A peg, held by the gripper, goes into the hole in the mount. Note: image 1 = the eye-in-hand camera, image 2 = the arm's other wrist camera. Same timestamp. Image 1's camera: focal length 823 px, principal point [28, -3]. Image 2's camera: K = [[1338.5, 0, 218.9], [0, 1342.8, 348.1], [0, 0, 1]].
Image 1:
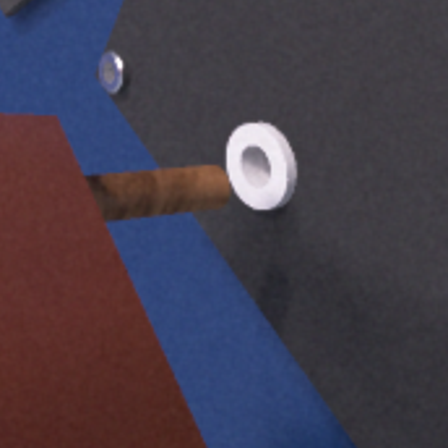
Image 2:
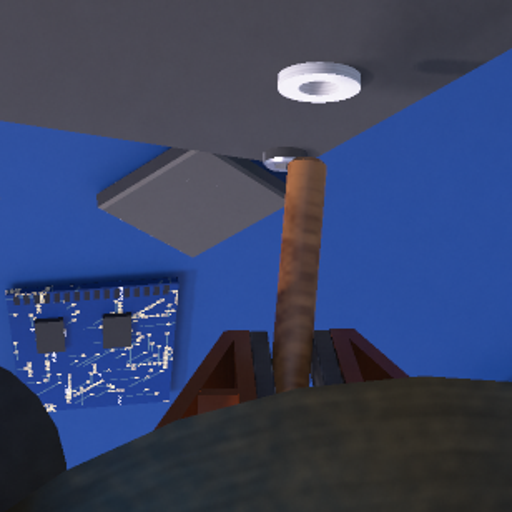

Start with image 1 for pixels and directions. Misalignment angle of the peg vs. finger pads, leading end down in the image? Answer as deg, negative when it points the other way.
6
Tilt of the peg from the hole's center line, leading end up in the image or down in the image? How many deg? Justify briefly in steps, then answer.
Leading end at [219, 186]
10 mm back along its center line: [143, 193]
If it were straight, that would be at [142, 200]
The difference has a component of 6.1 px up in the image
At about 10.4 px/mm, that's 6.1 / 10.4 = 0.6 mm
Its rear end leans asin(0.6 / 10) = 3° that way, so its leading end points down in the image
Answer: 3° down
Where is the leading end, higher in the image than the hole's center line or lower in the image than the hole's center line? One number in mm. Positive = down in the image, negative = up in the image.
1.4
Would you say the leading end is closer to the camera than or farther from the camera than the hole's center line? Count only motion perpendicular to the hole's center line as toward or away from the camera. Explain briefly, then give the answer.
Image 1: leading end at [219, 186], hole at [255, 166]
Image 2: leading end at [307, 161], hole at [319, 88]
Let g be the gap along the axis, d the offset away from image 1's camera, and s the offset downward in image 1
s ≈ 1.4 mm
In image 1 it looks 4.1 mm out along the axis: 0.74 g + 0.67 d - 0.01 s = 4.1
In image 2 it looks 8.3 mm out along the axis: 0.94 g + 0.31 d - 0.14 s = 8.3
Solving: g = 11.0 mm, d = -6.0 mm
Answer: Closer
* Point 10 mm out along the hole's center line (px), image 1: [189, 177]
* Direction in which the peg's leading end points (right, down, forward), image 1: [0.87, 0.04, 0.49]
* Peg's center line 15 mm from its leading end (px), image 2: [297, 287]
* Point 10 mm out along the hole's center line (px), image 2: [318, 168]
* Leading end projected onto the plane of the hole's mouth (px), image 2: [308, 70]
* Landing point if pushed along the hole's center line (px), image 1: [294, 172]
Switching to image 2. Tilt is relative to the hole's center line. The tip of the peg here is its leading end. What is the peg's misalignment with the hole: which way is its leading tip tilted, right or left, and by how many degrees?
Right, 4 degrees
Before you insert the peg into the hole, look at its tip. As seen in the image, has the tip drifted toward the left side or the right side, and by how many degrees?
The right side, 4 degrees
